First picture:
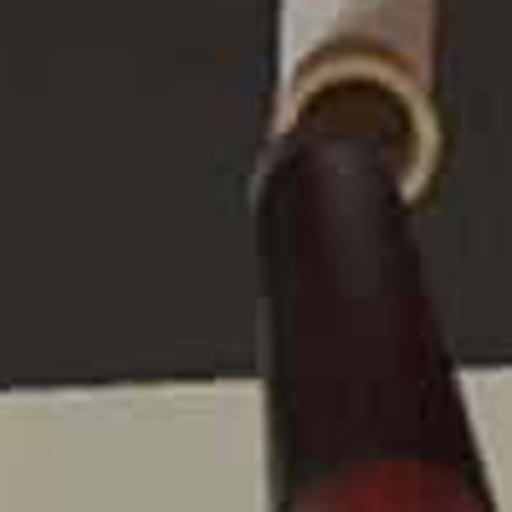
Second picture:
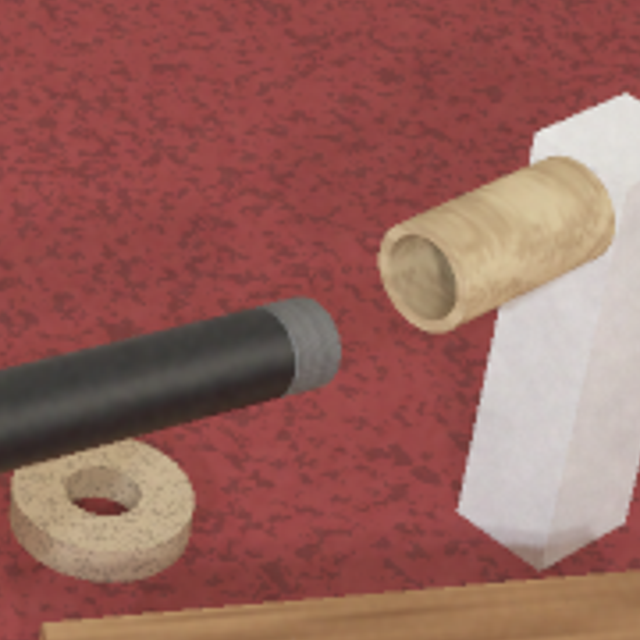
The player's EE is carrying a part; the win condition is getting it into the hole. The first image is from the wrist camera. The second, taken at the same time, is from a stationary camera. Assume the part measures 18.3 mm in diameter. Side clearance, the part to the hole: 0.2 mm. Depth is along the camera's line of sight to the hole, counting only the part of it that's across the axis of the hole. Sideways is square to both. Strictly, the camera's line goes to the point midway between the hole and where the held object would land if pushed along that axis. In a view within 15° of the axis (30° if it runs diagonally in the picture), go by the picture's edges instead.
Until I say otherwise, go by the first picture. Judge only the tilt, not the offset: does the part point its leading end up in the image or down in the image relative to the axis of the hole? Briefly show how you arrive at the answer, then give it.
Leading end at (325, 185)
50 mm back along its center line: (349, 326)
If it were straight, that would be at (319, 260)
The difference has a component of 67.9 px down in the image
At about 9.76 px/mm, that's 67.9 / 9.76 = 7.0 mm
Its back end leans asin(7.0 / 50) = 8° that way, so its leading end points up in the image
Final answer: up
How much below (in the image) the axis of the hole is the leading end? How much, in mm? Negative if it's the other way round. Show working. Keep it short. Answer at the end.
Leading end at (325, 185), hole at (354, 140)
Gap along the axis ≈ 36.8 mm
Pushed straight in, it lands at (328, 147)
Its miss has a component of 6.5 px down in the image
Scale that way ≈ 6.79 px/mm
Offset = 6.5 / 6.79 = 1.0 mm
Final answer: 1.0
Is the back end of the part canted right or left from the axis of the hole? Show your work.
Leading end at (325, 185)
50 mm back along its center line: (349, 326)
If it were straight, that would be at (319, 260)
The difference has a component of 28.3 px right
At about 9.98 px/mm, that's 28.3 / 9.98 = 2.8 mm
Its back end leans asin(2.8 / 50) = 3° that way, so its leading end points left
Final answer: right
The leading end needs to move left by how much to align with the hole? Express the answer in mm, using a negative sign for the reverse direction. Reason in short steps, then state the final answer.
Leading end at (325, 185), hole at (354, 140)
Gap along the axis ≈ 36.8 mm
Pushed straight in, it lands at (328, 147)
Its miss has a component of 26.2 px left
Scale that way ≈ 6.88 px/mm
Offset = 26.2 / 6.88 = 3.8 mm
Final answer: -3.8
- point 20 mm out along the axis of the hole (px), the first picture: (355, 159)
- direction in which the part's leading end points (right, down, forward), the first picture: [-0.12, -0.42, 0.90]
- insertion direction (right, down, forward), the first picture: [-0.06, -0.29, 0.95]
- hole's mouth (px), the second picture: (422, 277)
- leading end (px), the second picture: (311, 341)
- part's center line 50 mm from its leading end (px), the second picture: (119, 390)
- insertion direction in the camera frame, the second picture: [0.79, -0.26, 0.55]
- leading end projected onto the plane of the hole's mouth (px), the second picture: (437, 282)
